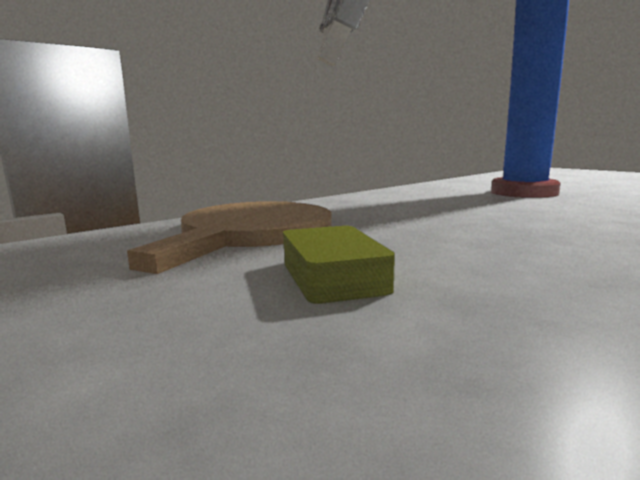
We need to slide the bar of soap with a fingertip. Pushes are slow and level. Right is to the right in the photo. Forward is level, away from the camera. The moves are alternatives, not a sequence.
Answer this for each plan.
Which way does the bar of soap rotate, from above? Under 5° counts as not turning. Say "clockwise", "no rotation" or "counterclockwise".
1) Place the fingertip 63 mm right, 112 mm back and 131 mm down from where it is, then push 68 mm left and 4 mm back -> no rotation
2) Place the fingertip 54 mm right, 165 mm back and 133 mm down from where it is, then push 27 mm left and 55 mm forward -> no rotation
